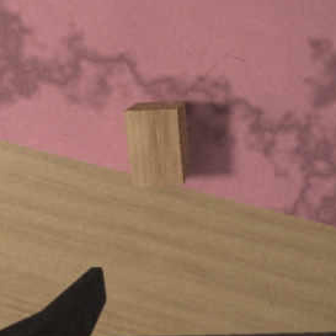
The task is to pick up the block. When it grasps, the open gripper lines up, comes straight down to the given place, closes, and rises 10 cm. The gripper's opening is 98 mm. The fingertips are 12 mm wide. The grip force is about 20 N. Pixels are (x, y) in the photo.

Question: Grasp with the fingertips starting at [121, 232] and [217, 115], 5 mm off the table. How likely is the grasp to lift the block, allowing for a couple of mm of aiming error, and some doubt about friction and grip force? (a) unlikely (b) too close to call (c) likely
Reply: a
